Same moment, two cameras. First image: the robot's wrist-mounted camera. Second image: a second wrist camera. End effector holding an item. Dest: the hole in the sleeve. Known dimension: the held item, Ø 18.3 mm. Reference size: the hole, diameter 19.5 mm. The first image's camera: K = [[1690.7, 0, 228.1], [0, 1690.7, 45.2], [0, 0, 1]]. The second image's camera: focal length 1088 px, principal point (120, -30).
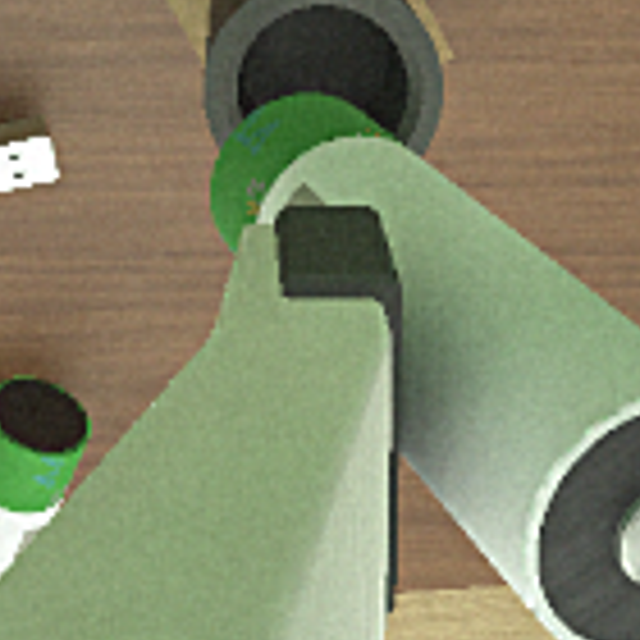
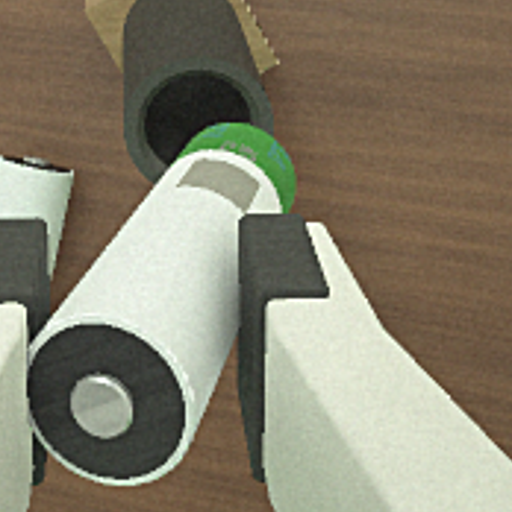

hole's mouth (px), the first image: (323, 92)
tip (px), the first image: (298, 183)
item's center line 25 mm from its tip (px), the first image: (400, 281)
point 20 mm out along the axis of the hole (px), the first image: (334, 134)
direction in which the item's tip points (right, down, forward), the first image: [-0.30, -0.25, 0.92]
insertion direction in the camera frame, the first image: [0.00, -0.18, 0.98]
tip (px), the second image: (237, 178)
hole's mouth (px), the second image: (198, 128)
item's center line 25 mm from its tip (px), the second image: (199, 242)
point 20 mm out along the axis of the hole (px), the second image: (207, 175)
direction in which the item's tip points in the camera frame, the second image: [0.30, -0.16, 0.94]
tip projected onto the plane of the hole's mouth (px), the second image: (220, 112)
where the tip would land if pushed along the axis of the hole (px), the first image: (288, 118)

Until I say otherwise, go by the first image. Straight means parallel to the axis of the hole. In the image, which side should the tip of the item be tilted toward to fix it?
Right

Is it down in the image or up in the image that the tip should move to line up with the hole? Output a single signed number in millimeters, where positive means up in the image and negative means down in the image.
3.0

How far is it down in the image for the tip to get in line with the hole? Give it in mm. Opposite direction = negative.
-3.0

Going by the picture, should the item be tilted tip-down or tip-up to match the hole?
tip-down

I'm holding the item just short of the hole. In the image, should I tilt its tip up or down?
Down

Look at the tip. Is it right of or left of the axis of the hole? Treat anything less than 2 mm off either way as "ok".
left

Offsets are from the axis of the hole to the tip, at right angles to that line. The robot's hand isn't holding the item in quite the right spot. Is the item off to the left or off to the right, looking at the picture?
It's off to the left.

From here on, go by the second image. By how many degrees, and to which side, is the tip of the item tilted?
16° to the right

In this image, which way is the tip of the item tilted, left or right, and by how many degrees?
Right, 16 degrees

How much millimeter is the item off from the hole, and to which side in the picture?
4.4 mm to the right
